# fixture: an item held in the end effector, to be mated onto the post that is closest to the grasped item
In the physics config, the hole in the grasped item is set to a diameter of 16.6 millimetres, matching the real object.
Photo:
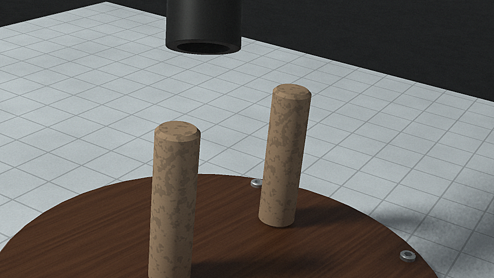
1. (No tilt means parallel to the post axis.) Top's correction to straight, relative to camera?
28° toward the camera.

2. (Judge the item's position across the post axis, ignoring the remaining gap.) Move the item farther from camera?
Yes

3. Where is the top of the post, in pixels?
[177, 128]

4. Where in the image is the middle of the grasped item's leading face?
[203, 48]

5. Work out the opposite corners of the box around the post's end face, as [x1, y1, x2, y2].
[158, 120, 197, 136]

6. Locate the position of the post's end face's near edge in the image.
[177, 136]

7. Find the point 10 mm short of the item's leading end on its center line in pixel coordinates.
[204, 16]

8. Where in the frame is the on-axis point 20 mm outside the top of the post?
[181, 71]

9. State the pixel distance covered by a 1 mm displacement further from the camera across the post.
1.2

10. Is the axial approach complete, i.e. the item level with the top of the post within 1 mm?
No

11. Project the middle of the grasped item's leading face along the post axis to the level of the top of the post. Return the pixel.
[197, 133]
